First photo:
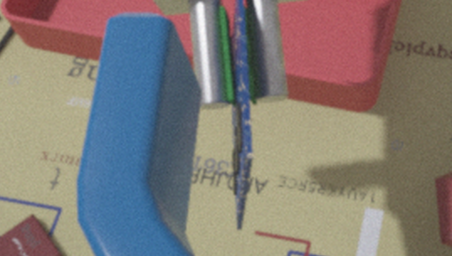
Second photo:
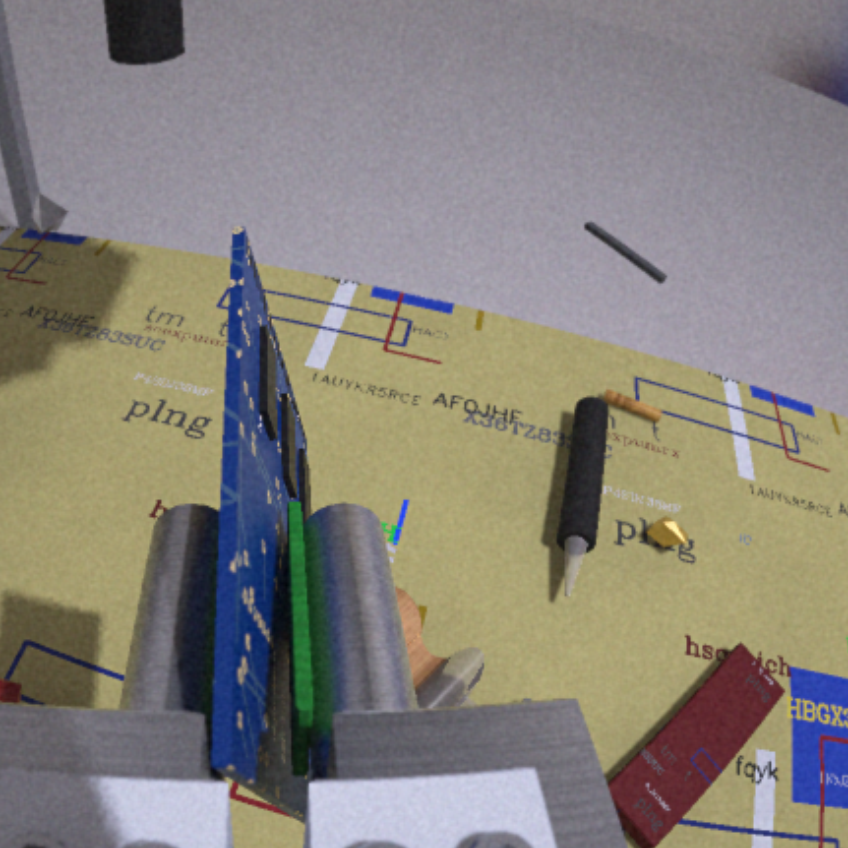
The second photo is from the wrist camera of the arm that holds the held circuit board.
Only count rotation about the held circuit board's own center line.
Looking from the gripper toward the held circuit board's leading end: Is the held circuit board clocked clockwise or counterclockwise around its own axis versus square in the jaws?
Counterclockwise
